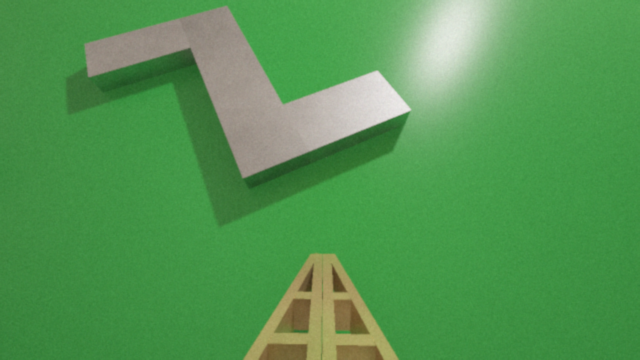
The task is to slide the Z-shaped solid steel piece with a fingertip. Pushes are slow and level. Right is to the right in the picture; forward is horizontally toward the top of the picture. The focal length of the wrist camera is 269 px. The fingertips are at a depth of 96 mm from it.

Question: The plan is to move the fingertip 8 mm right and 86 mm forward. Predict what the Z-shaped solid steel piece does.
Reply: It slides, and turns counterclockwise by about 20° (seen from above).

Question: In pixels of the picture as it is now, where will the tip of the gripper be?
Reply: (337, 89)

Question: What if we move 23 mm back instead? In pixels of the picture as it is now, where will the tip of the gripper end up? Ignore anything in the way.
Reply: (323, 339)

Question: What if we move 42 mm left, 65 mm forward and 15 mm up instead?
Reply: (222, 99)
